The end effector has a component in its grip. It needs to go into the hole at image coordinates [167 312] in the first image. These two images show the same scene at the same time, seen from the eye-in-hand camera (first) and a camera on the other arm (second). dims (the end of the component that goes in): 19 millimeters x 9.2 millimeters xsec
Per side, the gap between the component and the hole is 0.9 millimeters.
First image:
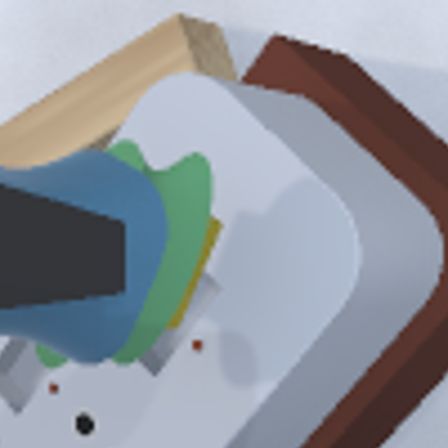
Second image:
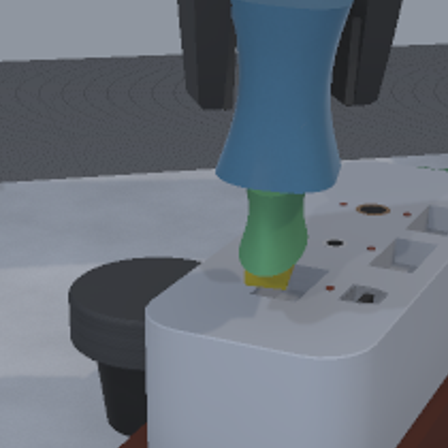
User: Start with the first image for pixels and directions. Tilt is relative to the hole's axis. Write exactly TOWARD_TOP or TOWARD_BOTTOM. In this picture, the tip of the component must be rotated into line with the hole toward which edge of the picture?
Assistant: TOWARD_TOP

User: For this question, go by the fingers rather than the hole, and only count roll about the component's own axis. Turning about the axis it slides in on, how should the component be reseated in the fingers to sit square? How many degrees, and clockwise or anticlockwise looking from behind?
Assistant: 28 degrees anticlockwise

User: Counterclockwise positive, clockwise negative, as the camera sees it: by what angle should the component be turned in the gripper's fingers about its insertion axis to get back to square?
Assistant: 28°

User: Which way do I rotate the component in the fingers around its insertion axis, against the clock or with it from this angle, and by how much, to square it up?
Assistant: Against the clock, 28°

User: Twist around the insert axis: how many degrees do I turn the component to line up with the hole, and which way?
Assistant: 15°, clockwise

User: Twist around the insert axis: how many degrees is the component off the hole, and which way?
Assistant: 15°, counterclockwise

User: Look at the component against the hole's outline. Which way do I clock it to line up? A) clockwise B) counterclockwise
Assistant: A

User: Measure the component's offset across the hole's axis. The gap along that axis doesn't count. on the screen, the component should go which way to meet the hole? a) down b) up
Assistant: a

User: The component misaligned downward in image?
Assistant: No

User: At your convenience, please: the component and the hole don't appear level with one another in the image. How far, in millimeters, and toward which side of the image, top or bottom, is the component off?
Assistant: Toward the top, 7.9 mm

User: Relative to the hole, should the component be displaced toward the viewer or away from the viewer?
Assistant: Away from the viewer

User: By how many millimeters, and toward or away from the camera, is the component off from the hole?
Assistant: 7.6 mm toward the camera.
